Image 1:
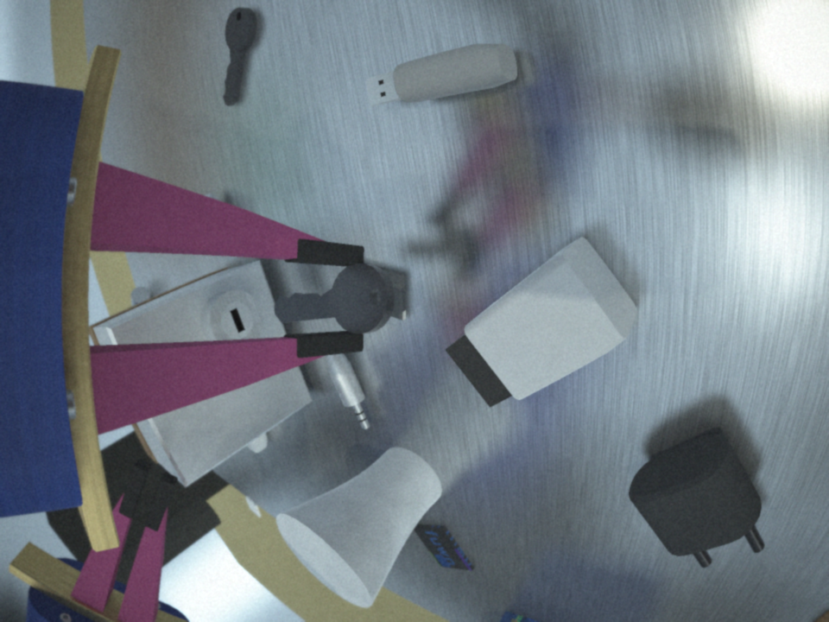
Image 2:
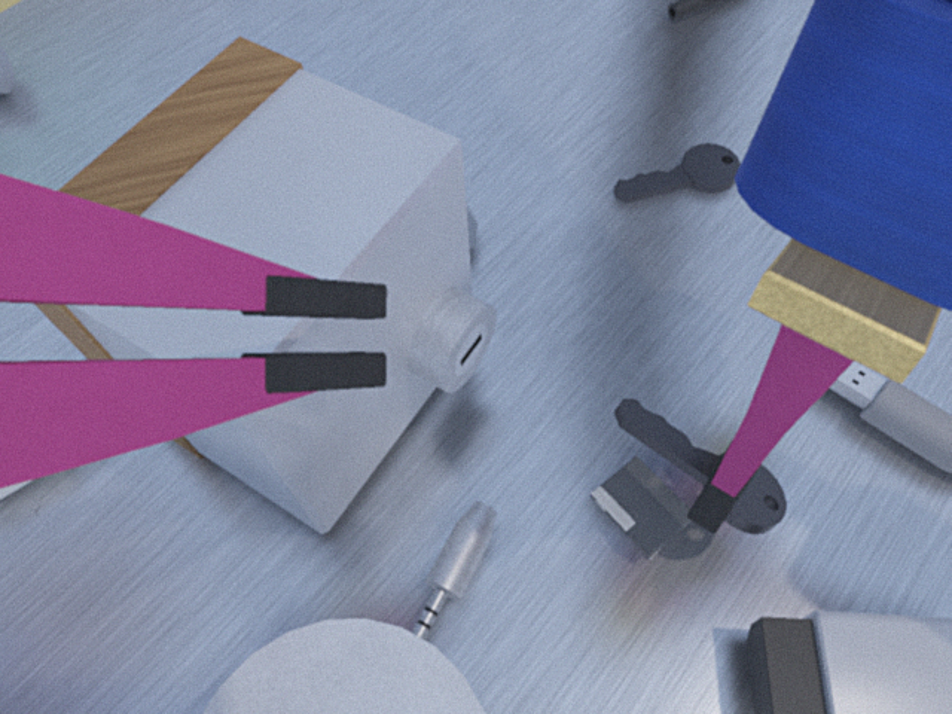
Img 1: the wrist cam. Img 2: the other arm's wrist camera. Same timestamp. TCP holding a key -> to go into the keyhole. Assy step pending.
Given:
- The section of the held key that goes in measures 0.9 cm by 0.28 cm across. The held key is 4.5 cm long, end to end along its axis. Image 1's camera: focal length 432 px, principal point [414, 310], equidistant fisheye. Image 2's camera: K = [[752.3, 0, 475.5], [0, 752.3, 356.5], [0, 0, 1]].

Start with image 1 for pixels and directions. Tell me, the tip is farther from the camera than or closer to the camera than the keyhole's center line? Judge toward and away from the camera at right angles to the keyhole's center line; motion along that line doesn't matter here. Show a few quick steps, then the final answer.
Image 1: tip at [277, 309], keyhole at [237, 320]
Image 2: tip at [617, 405], keyhole at [471, 349]
Let g be the gap along the axis, d the offset away from image 1's camera, and s the offset downward in image 1
s ≈ -2.9 mm
In image 1 it looks 13.5 mm out along the axis: 0.44 g + 0.9 d + 0.02 s = 13.5
In image 2 it looks 36.9 mm out along the axis: 0.95 g + 0.22 d - 0.22 s = 36.9
Solving: g = 39.1 mm, d = -4.1 mm
Answer: closer
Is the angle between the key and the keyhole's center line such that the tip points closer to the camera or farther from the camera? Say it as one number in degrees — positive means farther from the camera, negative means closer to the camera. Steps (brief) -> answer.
If it were straight, the key would be seen about 31° from end-on
It's seen about 43° from end-on
Its rear end leans 43 - 31 = 12° farther from the camera, so its tip points closer to the camera
Answer: -12
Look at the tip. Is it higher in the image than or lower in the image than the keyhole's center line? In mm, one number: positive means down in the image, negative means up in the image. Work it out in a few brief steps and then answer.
Tip at [277, 309], keyhole at [237, 320]
Gap along the axis ≈ 39.1 mm
Pushed straight in, it lands at [228, 314]
Its miss has a component of 7.1 px up in the image
Scale that way ≈ 2.48 px/mm
Offset = 7.1 / 2.48 = 2.9 mm
Answer: -2.9
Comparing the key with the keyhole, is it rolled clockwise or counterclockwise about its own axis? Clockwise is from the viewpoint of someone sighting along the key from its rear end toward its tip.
clockwise
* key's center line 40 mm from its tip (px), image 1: [376, 296]
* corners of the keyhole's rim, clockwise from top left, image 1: [229, 311], [236, 307], [245, 329], [238, 333]
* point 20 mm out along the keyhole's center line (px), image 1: [260, 319]
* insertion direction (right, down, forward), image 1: [-0.76, 0.04, 0.65]
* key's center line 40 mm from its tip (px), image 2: [763, 505]
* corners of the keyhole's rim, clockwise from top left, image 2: [481, 332], [481, 339], [460, 367], [460, 360]
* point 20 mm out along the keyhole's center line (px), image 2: [539, 386]
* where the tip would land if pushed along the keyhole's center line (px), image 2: [479, 332]
